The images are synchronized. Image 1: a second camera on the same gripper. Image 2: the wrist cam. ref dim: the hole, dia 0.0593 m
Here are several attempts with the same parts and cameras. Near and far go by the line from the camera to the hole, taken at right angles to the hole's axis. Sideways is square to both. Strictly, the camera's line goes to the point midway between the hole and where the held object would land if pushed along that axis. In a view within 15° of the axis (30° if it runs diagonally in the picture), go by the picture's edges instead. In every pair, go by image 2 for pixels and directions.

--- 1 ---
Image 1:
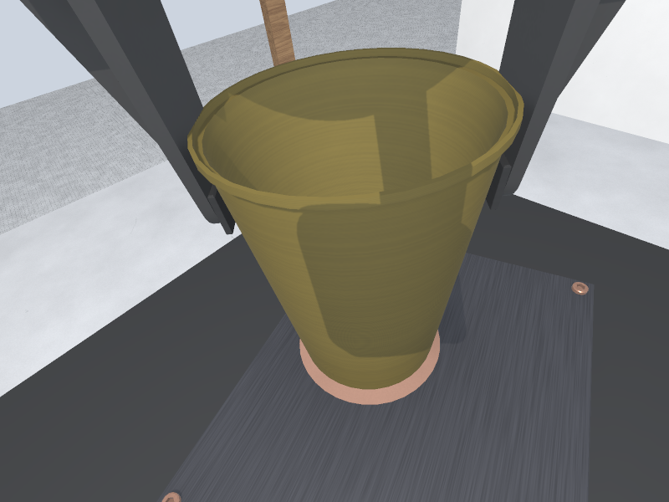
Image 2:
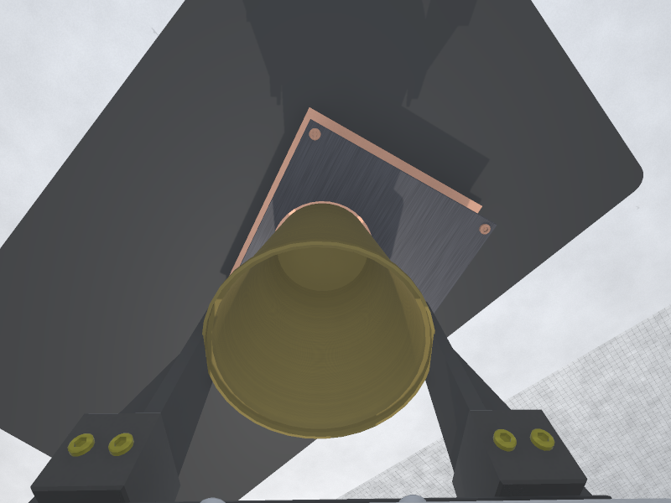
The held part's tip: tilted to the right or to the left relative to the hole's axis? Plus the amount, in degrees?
0°

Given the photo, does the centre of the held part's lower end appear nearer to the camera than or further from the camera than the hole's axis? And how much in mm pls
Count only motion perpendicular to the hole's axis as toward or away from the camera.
Nearer, 2.1 mm

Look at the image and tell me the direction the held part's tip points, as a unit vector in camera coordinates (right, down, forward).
[-0.02, -0.34, 0.94]

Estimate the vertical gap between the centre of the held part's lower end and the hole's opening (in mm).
2.1 mm

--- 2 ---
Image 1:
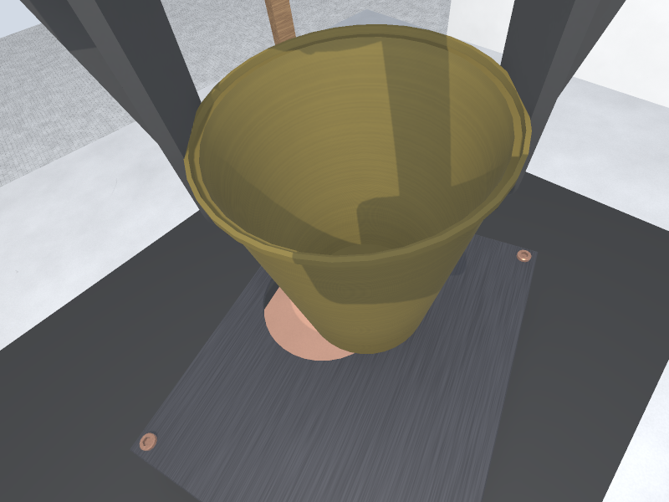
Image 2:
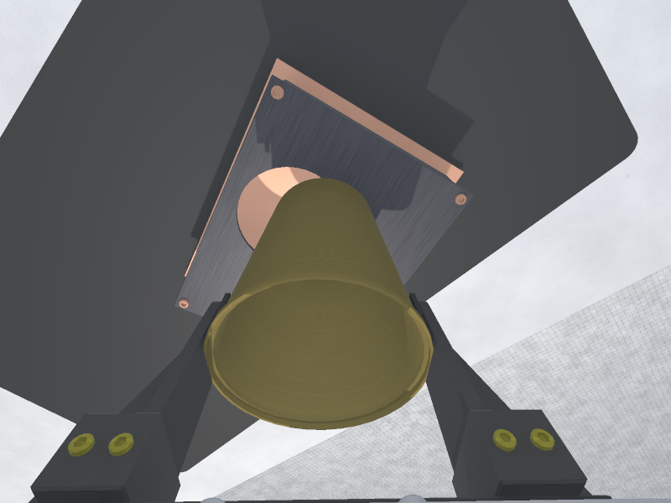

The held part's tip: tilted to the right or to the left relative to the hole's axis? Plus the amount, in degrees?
Left, 1°

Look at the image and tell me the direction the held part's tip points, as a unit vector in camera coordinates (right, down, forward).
[-0.02, -0.55, 0.84]

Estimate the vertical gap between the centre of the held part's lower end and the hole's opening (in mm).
2.6 mm

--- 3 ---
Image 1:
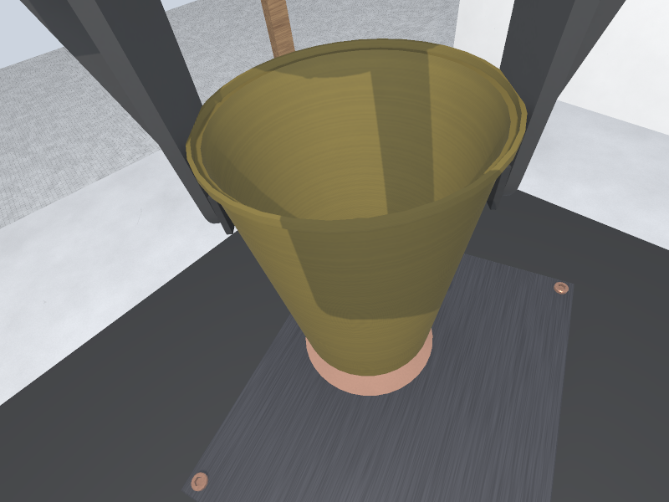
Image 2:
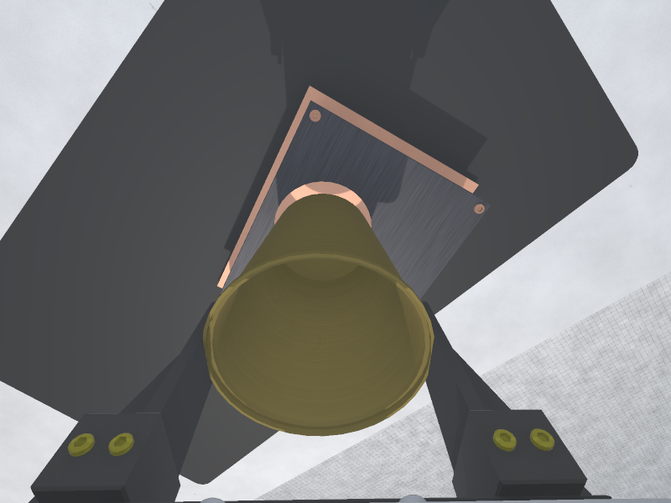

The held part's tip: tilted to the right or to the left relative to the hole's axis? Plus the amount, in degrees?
0°

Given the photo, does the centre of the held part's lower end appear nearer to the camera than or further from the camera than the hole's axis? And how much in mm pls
0.0 mm

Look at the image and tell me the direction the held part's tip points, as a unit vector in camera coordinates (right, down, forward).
[-0.02, -0.42, 0.91]

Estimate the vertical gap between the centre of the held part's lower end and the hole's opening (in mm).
15.2 mm

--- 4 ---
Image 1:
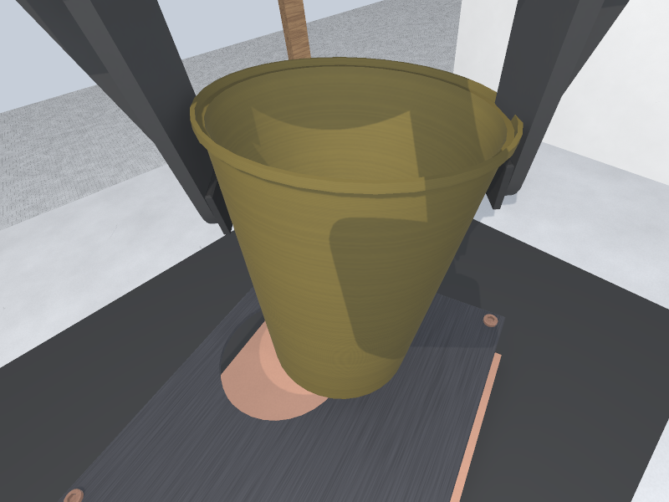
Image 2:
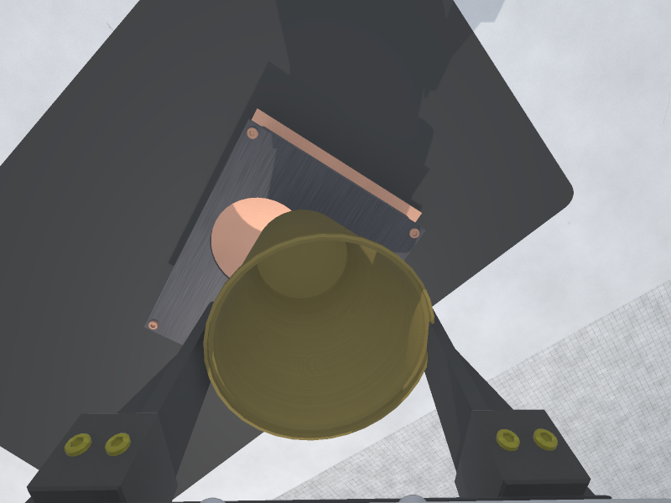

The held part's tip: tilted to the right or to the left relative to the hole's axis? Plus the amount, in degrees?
Left, 6°

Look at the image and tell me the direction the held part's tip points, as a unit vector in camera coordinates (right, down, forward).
[-0.16, -0.29, 0.94]

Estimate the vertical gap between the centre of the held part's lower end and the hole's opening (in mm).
13.0 mm

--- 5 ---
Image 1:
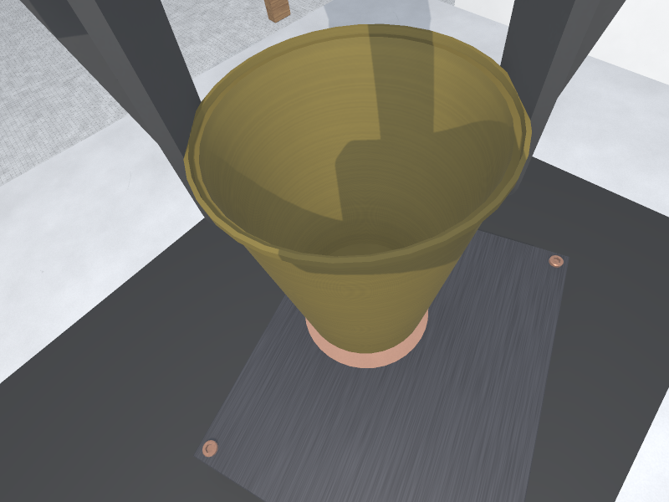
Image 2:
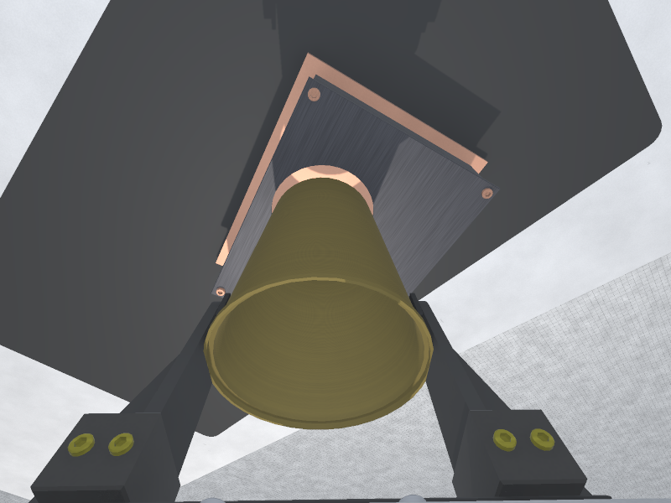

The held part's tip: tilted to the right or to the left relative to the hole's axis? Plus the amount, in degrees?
0°

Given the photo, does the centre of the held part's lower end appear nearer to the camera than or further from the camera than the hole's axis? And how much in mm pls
Nearer, 0.5 mm

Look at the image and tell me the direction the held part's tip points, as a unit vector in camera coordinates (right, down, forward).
[-0.02, -0.55, 0.83]

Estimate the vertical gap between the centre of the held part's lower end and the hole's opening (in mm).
11.9 mm
